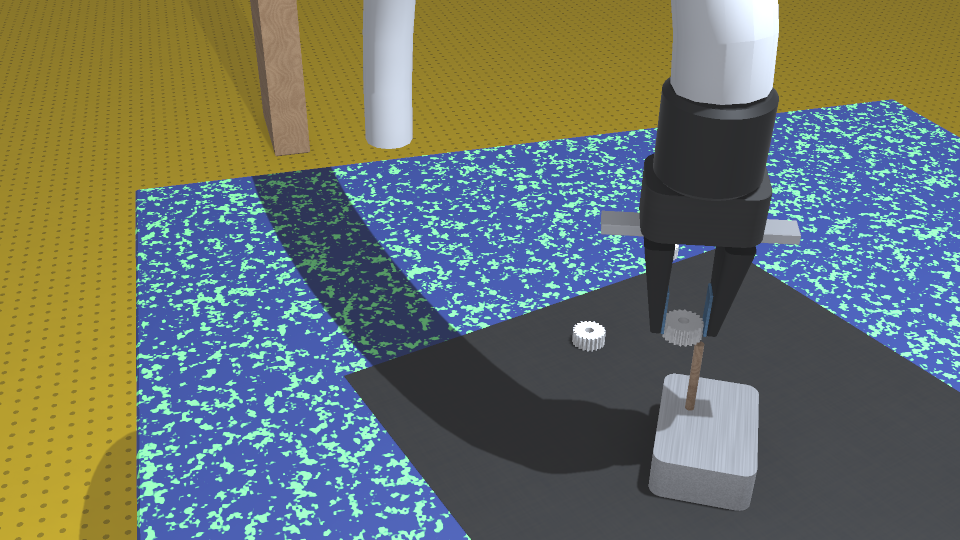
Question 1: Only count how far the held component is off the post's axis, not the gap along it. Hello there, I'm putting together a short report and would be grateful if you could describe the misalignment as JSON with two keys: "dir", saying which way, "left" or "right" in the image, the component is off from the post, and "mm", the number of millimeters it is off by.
{"dir": "left", "mm": 10.1}
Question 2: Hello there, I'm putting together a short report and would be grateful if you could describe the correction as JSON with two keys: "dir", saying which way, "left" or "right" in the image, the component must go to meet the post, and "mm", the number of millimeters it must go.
{"dir": "right", "mm": 10.1}
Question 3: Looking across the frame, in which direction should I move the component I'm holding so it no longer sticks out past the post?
To the right.
